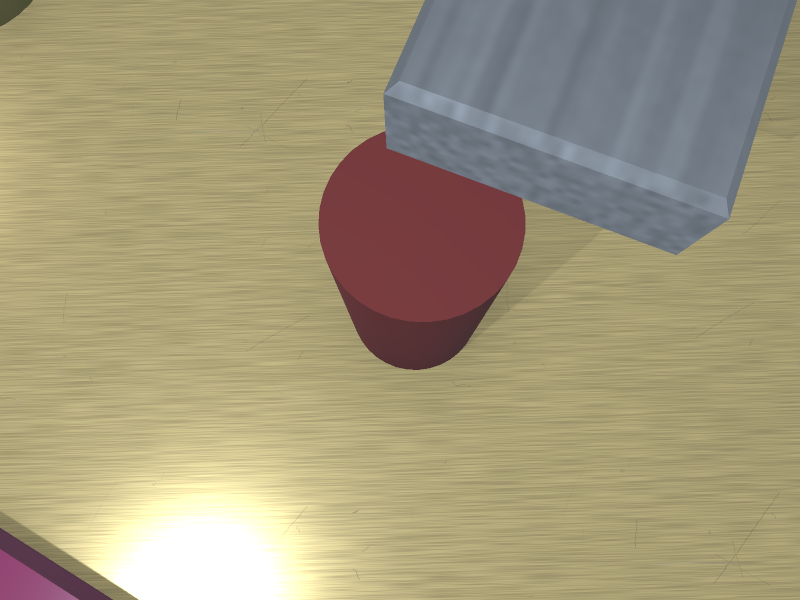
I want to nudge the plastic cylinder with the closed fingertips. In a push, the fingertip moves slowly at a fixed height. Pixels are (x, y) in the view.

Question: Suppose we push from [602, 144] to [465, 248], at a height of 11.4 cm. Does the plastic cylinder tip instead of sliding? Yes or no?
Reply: Yes
